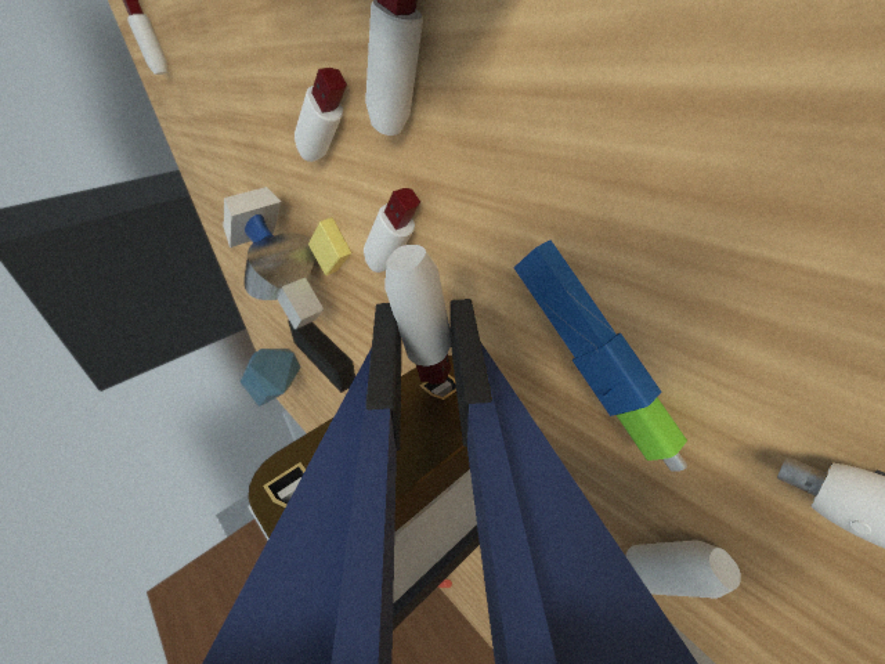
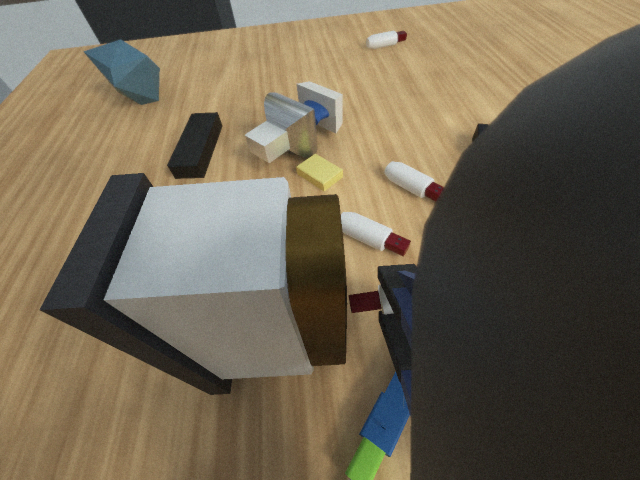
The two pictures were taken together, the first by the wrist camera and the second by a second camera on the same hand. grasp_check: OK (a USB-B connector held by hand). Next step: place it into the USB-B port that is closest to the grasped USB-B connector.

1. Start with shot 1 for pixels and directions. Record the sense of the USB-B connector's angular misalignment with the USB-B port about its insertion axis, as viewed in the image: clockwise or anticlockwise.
anticlockwise
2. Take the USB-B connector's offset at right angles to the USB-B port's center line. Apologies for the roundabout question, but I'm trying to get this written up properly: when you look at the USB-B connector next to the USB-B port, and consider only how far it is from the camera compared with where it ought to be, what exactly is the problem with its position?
It's too far from the camera
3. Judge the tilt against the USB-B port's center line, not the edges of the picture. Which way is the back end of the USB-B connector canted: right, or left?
It's canted left.
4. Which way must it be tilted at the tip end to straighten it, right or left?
left
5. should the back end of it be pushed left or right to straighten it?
right
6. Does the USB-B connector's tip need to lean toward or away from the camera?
It needs to lean toward the camera.
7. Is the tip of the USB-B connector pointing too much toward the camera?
No
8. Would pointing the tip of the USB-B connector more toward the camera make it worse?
No
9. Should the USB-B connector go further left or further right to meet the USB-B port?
right
